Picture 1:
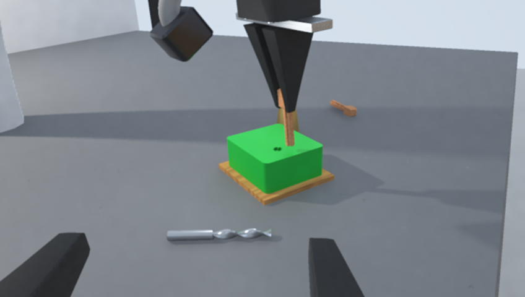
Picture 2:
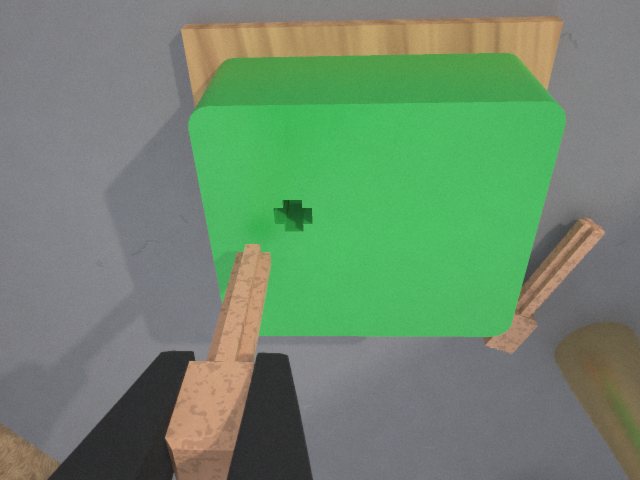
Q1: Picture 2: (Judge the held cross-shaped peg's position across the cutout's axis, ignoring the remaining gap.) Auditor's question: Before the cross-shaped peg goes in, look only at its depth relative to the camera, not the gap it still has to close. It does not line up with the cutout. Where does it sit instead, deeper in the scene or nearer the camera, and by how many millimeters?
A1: Deeper in the scene, 8.7 mm
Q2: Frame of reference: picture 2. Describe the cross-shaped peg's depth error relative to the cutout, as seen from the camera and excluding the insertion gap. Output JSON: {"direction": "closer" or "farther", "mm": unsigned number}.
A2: {"direction": "farther", "mm": 8.7}
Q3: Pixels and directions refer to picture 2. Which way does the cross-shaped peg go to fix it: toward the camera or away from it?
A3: Toward the camera, 8.7 mm.
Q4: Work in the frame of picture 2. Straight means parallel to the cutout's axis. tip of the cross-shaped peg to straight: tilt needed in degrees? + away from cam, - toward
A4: -4°
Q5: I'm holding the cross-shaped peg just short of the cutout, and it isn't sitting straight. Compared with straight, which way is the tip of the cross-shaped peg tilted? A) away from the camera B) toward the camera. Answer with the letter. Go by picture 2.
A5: A
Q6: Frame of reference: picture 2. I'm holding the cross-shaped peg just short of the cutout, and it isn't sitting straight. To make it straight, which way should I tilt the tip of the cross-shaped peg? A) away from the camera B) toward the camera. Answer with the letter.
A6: B
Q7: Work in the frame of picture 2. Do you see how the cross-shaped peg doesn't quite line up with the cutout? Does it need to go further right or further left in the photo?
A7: It needs to go further right.
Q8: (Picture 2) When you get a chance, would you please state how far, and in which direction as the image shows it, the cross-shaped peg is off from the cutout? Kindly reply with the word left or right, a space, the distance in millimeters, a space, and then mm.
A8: left 6.5 mm
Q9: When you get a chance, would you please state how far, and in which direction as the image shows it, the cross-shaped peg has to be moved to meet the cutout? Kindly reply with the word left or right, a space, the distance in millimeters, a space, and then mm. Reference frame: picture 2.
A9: right 6.5 mm
